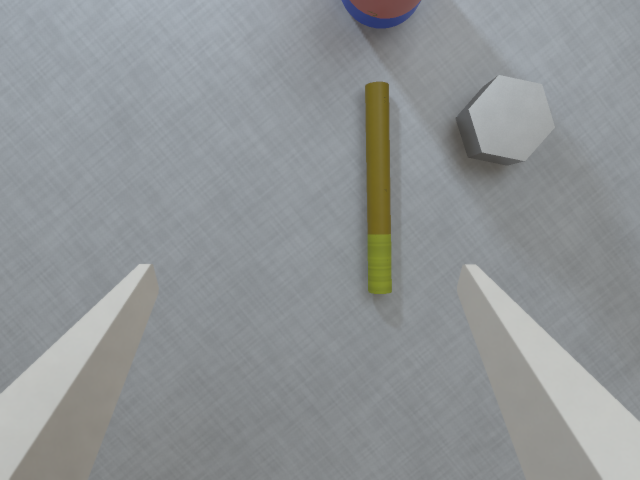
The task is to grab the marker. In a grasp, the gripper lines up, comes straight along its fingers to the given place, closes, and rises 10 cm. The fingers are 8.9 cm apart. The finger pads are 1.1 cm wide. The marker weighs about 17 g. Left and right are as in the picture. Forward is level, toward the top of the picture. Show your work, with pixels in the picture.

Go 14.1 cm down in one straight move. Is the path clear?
Path of the gripper's tip: (309, 276) to (309, 243)
Height above the table: 17.3 cm to 3.2 cm
Nothing is in the way.
Answer: Yes
